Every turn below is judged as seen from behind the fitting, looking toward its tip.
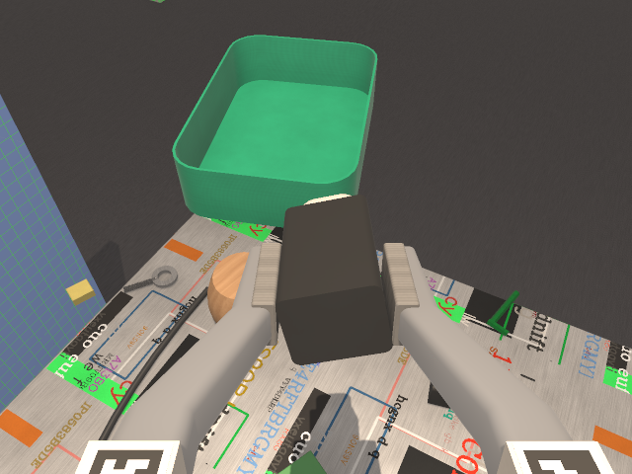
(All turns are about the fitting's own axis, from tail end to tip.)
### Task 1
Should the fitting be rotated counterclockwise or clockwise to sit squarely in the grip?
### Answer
clockwise
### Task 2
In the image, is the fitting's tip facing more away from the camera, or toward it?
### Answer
away
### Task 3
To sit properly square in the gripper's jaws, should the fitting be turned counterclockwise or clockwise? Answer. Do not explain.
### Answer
clockwise
